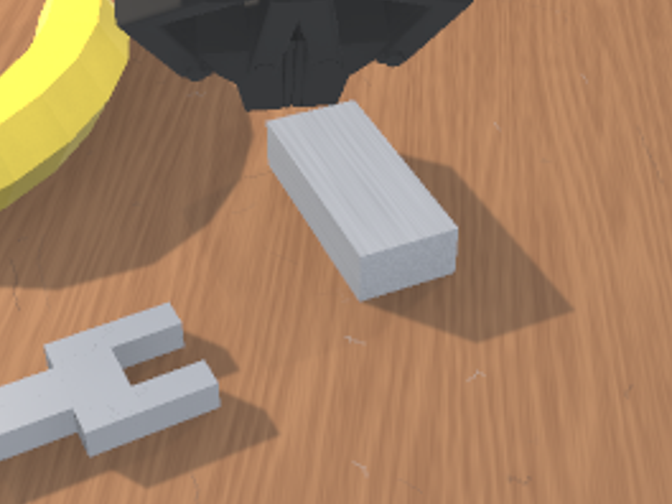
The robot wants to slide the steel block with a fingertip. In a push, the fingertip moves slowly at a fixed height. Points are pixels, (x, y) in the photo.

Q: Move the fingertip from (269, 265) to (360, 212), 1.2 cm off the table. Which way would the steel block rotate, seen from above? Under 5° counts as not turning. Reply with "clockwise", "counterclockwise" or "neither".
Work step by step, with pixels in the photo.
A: In the photo, it goes mostly right.
The center of mass is at (356, 193). Projected to the push's height, it's at (356, 185).
The push's line passes below the center of mass.
Pushing right, below the center of mass, turns it counterclockwise.
Answer: counterclockwise
